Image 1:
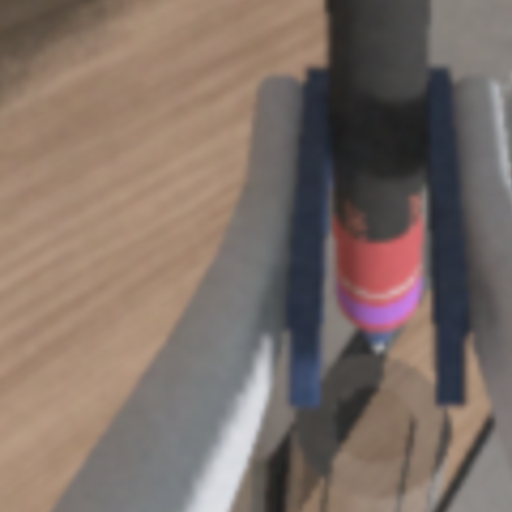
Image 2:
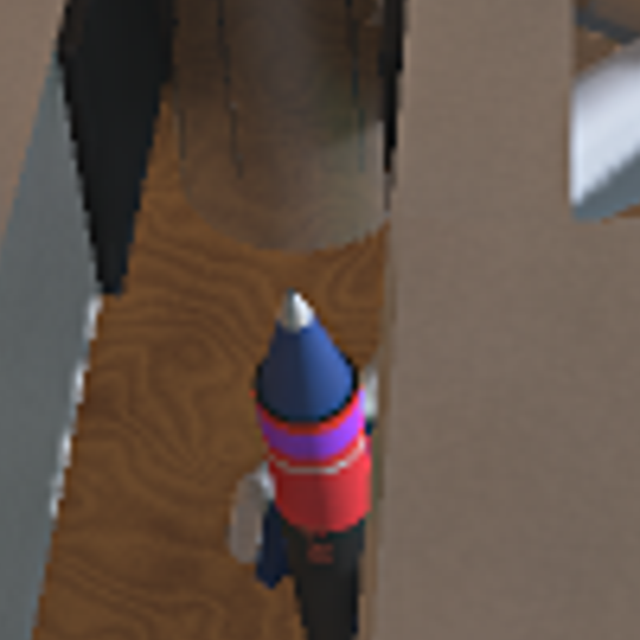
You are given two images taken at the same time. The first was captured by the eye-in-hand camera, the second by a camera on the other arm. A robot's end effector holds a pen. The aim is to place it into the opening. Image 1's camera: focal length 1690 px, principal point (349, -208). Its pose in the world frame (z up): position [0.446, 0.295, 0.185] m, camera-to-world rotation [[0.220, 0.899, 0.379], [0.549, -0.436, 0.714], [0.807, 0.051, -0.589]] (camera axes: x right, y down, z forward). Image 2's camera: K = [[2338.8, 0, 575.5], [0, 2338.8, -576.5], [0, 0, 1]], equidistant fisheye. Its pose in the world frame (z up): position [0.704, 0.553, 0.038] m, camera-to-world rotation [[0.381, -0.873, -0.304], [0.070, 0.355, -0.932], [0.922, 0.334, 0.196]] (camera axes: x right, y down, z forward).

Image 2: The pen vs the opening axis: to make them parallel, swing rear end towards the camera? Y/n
Yes
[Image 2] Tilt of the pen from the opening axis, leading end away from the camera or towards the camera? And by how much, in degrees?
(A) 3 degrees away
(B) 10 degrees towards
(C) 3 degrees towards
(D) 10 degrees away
B
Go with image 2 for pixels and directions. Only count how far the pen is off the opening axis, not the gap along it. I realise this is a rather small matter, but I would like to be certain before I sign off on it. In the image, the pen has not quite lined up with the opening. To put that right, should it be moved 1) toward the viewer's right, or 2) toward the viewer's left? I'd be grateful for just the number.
1
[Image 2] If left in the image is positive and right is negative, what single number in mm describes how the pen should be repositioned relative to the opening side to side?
-1.8 mm
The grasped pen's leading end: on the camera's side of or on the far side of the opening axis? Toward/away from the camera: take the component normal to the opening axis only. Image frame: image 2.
Camera's side
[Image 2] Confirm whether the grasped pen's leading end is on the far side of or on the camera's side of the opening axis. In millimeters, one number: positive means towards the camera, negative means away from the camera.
1.2
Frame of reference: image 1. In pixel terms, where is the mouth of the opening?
(373, 424)
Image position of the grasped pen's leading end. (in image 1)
(377, 347)
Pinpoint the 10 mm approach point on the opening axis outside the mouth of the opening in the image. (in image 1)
(380, 376)
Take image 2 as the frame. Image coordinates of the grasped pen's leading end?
(291, 293)
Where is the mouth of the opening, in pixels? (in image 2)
(300, 169)
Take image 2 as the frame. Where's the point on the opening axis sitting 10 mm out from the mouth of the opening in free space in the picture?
(308, 258)
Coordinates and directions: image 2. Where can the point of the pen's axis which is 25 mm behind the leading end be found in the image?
(316, 446)
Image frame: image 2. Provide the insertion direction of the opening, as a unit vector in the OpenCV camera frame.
[0.00, -0.91, -0.41]
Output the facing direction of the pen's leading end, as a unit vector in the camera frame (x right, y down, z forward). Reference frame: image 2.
[0.00, -0.83, -0.56]
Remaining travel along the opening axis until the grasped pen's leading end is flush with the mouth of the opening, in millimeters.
12.7 mm
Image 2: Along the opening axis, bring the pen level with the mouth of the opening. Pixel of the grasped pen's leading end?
(278, 181)
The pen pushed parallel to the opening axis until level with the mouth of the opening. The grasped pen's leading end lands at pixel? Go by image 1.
(368, 408)
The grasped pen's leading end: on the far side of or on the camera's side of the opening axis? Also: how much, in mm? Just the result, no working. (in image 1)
2.0 mm to the far side
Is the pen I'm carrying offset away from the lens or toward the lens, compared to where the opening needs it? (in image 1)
It's offset away from the lens.
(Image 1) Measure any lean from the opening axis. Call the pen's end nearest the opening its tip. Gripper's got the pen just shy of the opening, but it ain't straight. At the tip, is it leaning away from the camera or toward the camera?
Away
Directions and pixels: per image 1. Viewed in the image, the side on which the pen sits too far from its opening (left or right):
Left
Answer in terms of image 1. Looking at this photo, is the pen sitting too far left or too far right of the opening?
It's sitting too far left.
